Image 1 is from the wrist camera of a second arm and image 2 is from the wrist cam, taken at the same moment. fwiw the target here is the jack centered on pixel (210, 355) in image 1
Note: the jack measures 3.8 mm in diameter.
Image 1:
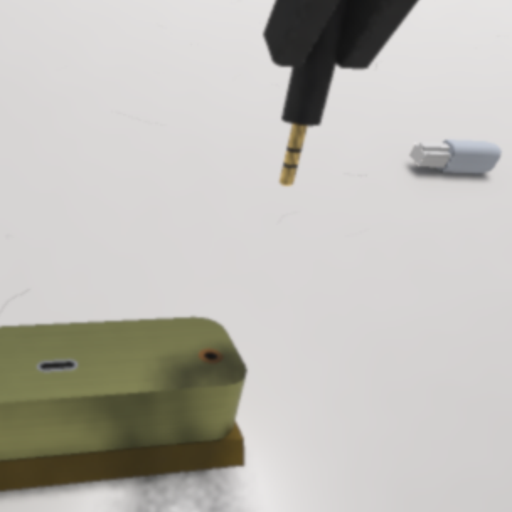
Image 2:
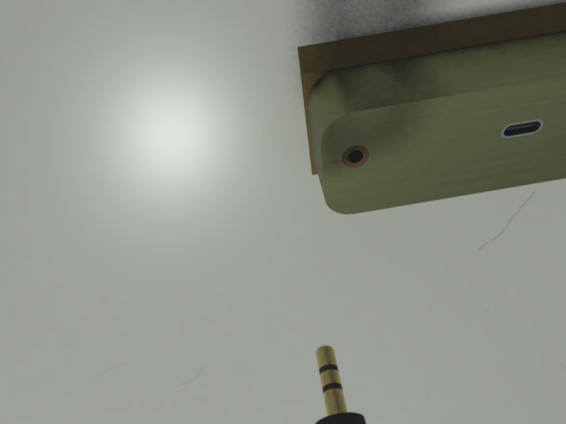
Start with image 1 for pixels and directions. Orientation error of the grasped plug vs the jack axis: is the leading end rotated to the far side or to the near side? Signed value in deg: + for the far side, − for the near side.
0
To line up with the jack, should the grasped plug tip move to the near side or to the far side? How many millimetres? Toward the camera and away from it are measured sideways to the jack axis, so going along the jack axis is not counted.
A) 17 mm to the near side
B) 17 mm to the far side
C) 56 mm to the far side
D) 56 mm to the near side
A
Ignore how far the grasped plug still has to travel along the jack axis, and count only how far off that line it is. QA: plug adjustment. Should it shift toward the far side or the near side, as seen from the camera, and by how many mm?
Near side, 17 mm
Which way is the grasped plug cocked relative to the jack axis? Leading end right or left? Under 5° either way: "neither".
neither
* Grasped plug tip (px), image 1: (285, 184)
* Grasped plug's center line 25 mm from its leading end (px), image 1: (314, 64)
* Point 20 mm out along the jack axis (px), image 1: (222, 290)
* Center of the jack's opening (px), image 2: (355, 156)
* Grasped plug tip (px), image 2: (324, 348)
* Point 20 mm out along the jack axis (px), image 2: (378, 214)
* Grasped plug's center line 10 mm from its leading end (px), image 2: (334, 399)
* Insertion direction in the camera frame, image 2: [-0.12, -0.69, 0.71]
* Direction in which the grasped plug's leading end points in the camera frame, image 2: [-0.12, -0.69, 0.71]
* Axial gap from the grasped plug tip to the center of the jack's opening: 41 mm
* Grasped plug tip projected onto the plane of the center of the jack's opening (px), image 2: (294, 202)
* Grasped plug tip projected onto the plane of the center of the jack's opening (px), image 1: (251, 328)
